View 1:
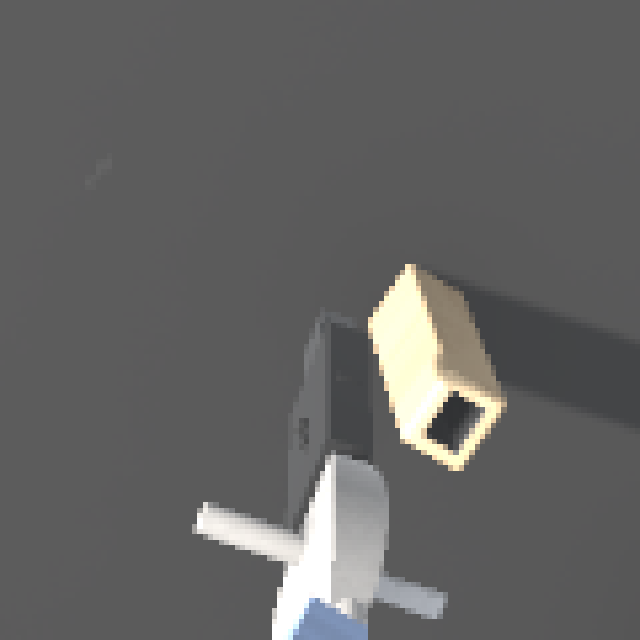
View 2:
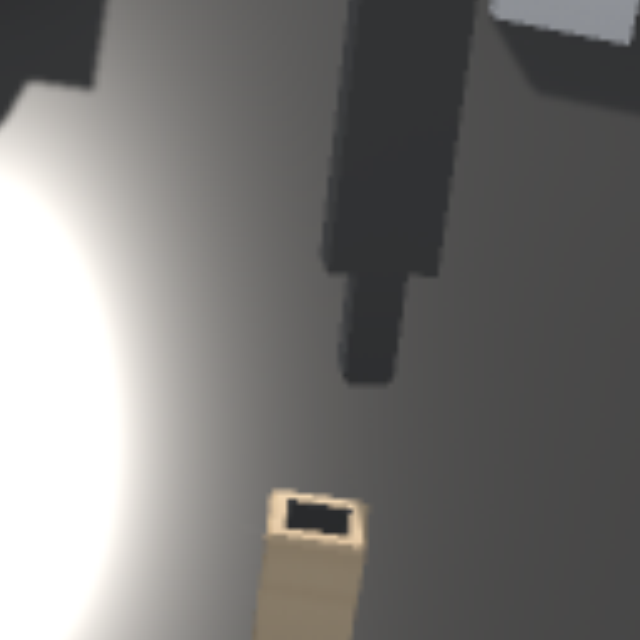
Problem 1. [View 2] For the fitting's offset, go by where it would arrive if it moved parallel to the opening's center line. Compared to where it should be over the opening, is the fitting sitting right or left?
right
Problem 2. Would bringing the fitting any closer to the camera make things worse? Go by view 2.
No
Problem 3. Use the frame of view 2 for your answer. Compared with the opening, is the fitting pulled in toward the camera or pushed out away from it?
Pushed out
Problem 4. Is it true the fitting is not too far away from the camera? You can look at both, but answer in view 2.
No
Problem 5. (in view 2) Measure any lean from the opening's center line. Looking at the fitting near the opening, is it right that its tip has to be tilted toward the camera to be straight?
No
